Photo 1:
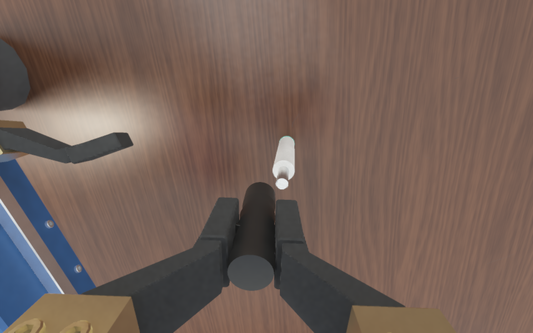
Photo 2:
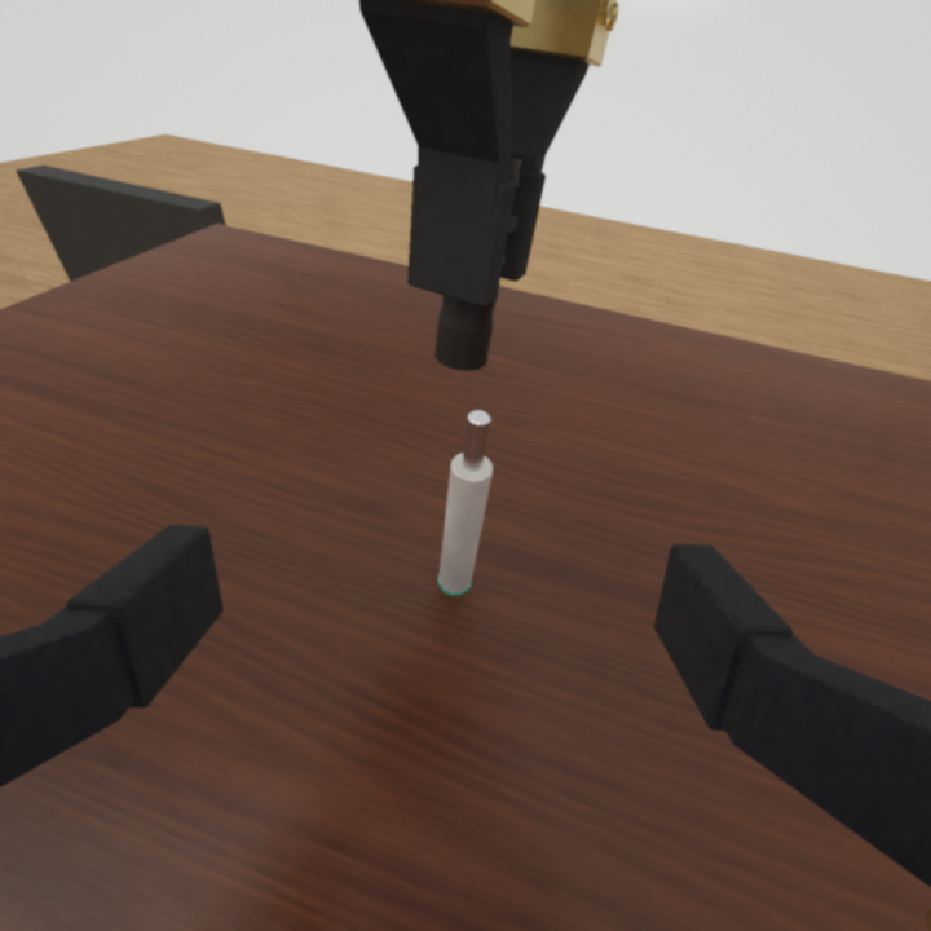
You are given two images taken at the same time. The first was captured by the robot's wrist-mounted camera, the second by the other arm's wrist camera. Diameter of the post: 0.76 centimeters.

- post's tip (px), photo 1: (281, 184)
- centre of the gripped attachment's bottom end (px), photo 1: (260, 195)
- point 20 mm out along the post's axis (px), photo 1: (280, 200)
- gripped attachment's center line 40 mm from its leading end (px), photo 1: (253, 252)
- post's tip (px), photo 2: (479, 416)
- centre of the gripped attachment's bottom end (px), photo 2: (460, 358)
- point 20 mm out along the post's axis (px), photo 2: (487, 363)
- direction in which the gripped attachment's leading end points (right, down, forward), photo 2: [-0.13, 0.77, 0.63]
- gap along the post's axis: 25.1 mm
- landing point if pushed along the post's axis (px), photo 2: (453, 427)
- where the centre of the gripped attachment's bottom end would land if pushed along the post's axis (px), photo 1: (266, 176)

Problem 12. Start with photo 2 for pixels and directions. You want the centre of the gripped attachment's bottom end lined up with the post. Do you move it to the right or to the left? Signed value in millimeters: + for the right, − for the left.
7.8

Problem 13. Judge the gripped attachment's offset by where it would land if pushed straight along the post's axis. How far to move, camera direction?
7.6 mm away from the camera.

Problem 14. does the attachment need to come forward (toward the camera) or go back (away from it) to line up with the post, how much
back, 7.6 mm

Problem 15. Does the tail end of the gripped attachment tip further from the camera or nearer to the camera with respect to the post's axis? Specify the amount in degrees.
further, 4.4°

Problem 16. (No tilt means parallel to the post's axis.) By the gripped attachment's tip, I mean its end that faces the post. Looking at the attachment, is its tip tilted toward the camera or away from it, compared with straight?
toward
